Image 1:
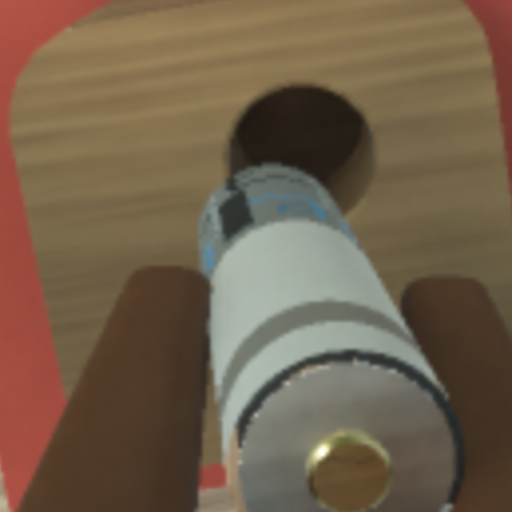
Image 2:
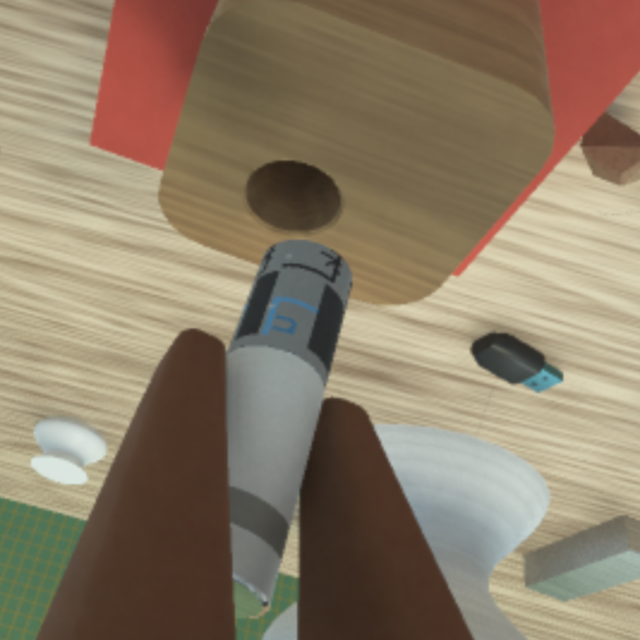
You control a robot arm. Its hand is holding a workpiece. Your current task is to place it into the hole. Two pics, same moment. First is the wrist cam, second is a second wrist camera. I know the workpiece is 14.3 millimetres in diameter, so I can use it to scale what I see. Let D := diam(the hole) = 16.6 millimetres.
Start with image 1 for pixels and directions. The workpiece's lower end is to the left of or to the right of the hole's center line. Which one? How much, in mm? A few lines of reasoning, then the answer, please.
Leading end at (269, 234), hole at (302, 158)
Gap along the axis ≈ 17.3 mm
Pushed straight in, it lands at (270, 192)
Its miss has a component of 31.3 px left
Scale that way ≈ 8.91 px/mm
Offset = 31.3 / 8.91 = 3.5 mm
Final answer: Left, 3.5 mm
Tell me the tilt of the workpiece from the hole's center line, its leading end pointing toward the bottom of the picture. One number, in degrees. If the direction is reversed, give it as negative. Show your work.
Leading end at (269, 234)
50 mm back along its center line: (347, 467)
If it were straight, that would be at (264, 468)
The difference has a component of 0.3 px toward the top of the picture
At about 15.86 px/mm, that's 0.3 / 15.86 = 0.0 mm
Its tail end leans asin(0.0 / 50) = 0° that way
Final answer: 0
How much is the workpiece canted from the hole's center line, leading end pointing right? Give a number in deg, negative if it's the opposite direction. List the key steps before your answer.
Leading end at (269, 234)
50 mm back along its center line: (347, 467)
If it were straight, that would be at (264, 468)
The difference has a component of 83.3 px right
At about 17.03 px/mm, that's 83.3 / 17.03 = 4.9 mm
Its tail end leans asin(4.9 / 50) = 6° that way, so its leading end points left
Final answer: -6
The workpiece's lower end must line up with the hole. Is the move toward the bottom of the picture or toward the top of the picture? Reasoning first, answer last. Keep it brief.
Leading end at (269, 234), hole at (302, 158)
Gap along the axis ≈ 17.3 mm
Pushed straight in, it lands at (270, 192)
Its miss has a component of 33.7 px toward the bottom of the picture
Scale that way ≈ 8.68 px/mm
Offset = 33.7 / 8.68 = 3.9 mm
Final answer: Up
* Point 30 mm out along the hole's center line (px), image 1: (308, 232)
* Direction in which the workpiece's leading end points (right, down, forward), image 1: [-0.07, -0.18, 0.98]
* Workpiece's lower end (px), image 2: (306, 272)
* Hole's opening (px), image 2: (291, 200)
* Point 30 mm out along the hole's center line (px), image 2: (260, 340)
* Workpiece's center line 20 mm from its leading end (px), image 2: (274, 374)
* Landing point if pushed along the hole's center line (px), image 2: (321, 195)
